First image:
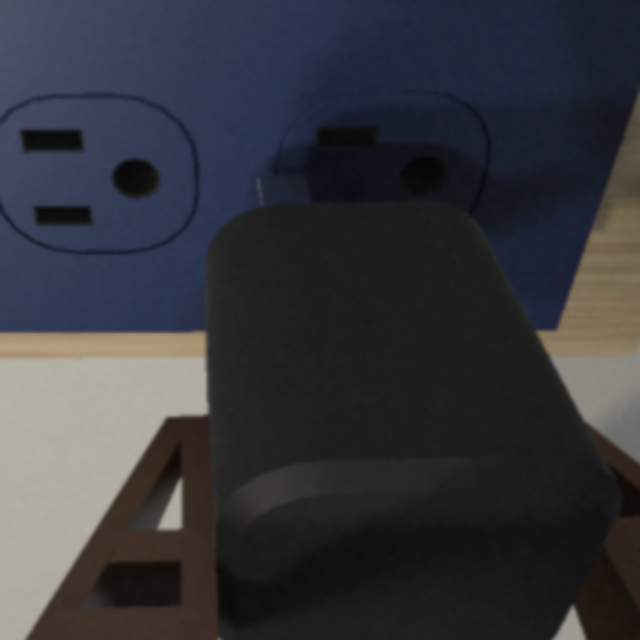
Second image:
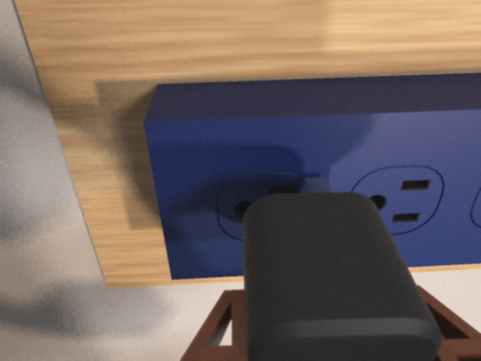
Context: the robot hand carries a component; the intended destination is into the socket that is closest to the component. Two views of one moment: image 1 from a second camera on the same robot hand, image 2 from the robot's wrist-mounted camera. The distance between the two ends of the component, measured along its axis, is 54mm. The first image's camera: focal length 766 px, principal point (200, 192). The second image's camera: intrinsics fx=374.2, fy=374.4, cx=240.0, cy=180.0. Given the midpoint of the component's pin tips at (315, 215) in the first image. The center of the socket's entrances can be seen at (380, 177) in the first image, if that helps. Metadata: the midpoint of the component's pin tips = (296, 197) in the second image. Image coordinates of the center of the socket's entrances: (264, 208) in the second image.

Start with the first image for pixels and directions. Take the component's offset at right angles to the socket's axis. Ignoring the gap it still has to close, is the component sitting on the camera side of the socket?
No
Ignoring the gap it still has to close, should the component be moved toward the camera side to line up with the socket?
Yes
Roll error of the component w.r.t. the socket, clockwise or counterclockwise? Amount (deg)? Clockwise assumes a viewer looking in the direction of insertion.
0°
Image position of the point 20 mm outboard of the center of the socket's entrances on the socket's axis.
(411, 270)
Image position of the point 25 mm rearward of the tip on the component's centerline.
(346, 342)
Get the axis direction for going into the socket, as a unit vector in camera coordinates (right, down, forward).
[0.01, -0.57, 0.82]
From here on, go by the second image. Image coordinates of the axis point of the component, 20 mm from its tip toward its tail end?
(307, 245)
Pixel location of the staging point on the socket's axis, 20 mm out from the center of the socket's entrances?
(272, 256)
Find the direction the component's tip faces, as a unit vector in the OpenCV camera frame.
[-0.02, -0.57, 0.82]
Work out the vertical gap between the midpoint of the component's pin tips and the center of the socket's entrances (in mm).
1.8
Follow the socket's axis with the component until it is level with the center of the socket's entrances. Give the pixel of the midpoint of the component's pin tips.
(295, 193)
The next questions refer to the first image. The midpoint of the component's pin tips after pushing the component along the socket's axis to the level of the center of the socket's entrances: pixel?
(313, 207)
